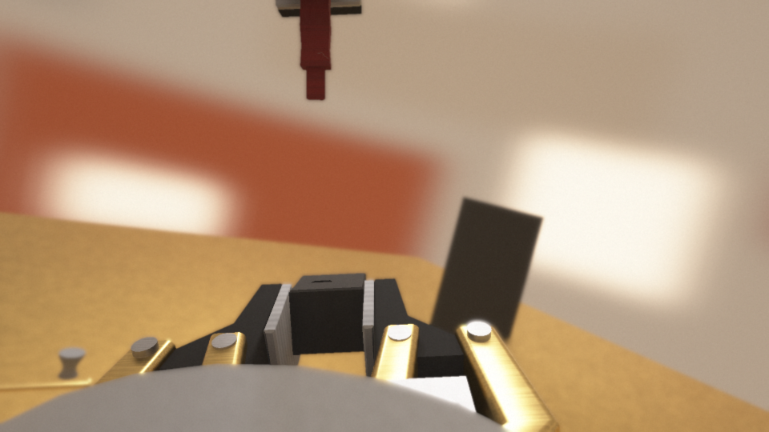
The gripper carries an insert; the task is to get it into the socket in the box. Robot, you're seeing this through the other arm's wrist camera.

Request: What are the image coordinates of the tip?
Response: (316,100)

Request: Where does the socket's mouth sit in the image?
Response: (322,281)

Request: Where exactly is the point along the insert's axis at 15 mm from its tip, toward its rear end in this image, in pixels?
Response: (315,38)

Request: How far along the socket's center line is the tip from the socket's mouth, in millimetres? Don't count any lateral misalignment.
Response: 46.0 mm

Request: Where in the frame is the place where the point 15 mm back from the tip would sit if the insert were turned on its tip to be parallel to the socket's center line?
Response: (312,38)

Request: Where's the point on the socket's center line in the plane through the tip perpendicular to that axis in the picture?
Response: (311,99)

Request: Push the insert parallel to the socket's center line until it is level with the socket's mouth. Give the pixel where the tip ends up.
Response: (326,280)

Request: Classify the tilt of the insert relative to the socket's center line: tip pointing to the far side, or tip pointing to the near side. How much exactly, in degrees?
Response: near side, 1°

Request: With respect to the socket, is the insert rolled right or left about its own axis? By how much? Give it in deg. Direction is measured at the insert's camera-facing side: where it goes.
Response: 0°

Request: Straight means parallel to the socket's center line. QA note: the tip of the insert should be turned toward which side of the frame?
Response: Right

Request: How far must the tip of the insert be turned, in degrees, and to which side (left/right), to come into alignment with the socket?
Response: 3 degrees, right
